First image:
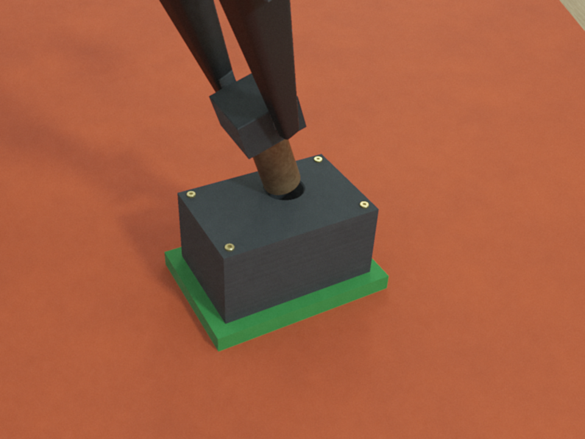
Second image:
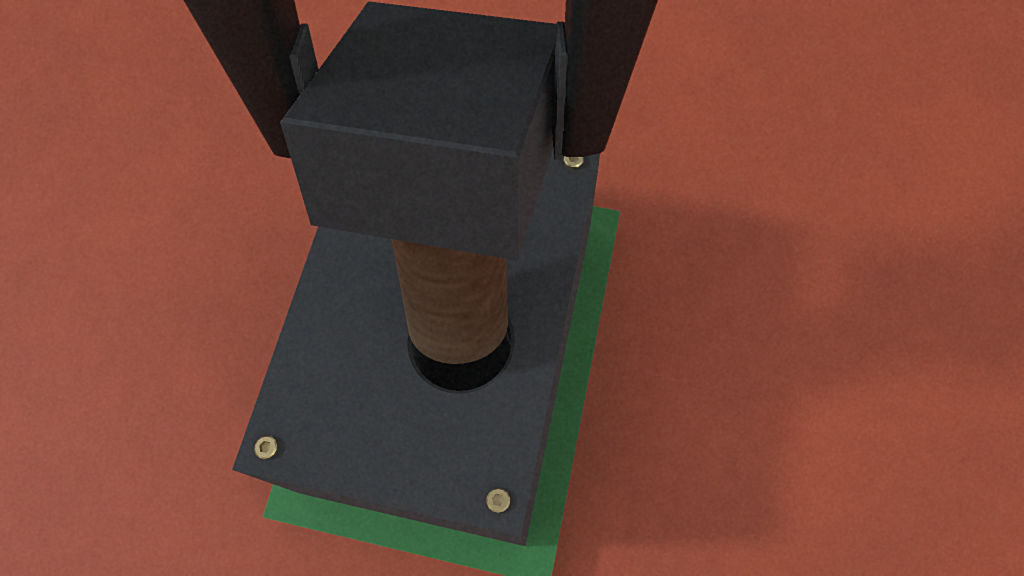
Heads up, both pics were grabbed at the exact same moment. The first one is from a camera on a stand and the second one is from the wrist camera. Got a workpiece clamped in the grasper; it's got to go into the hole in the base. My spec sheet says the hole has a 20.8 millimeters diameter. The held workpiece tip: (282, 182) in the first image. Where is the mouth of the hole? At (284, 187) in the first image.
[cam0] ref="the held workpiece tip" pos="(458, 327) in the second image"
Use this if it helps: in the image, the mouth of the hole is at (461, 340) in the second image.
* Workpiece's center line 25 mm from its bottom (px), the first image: (270, 149)
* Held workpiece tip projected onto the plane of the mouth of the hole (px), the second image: (460, 333)
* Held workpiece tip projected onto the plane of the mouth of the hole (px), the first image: (282, 188)
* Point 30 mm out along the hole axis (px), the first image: (286, 139)
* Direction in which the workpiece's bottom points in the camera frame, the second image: [0.00, 0.65, 0.76]
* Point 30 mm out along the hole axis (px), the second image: (442, 286)
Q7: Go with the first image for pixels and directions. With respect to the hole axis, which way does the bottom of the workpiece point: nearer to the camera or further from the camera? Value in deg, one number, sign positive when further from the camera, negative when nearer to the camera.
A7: 12
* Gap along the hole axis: 4.0 mm
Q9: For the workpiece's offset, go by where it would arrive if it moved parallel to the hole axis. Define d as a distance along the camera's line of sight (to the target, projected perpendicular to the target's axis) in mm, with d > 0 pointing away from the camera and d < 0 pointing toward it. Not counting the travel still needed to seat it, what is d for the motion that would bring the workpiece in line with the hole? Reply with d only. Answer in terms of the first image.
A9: 1.1
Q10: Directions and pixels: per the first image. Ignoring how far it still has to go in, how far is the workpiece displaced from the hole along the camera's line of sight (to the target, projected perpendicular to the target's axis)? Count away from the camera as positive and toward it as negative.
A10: -1.1 mm
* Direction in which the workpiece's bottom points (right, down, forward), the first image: [0.22, 0.64, 0.73]
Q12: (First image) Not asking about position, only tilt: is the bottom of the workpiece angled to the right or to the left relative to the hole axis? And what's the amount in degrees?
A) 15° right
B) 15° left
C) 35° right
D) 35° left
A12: A
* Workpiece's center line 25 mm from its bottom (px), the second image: (450, 241)
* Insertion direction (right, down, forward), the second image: [0.04, 0.37, 0.93]
